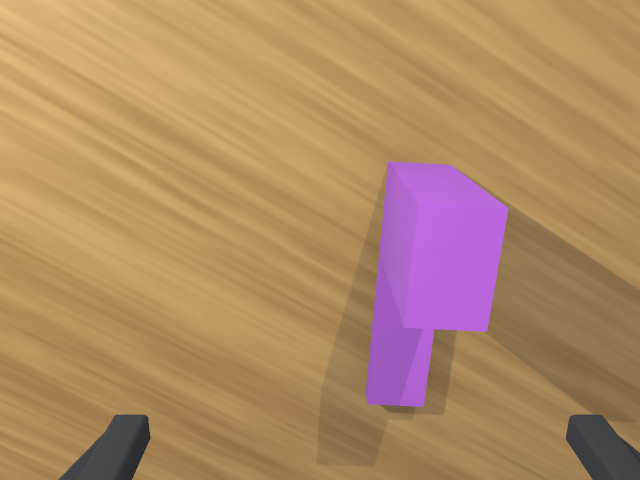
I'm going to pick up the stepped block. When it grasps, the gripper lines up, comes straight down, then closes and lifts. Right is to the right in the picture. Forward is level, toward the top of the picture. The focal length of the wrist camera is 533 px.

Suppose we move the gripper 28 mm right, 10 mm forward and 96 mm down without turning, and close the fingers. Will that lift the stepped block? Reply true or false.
true

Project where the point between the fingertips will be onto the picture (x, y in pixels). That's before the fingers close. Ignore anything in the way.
(410, 251)

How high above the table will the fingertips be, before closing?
33 mm
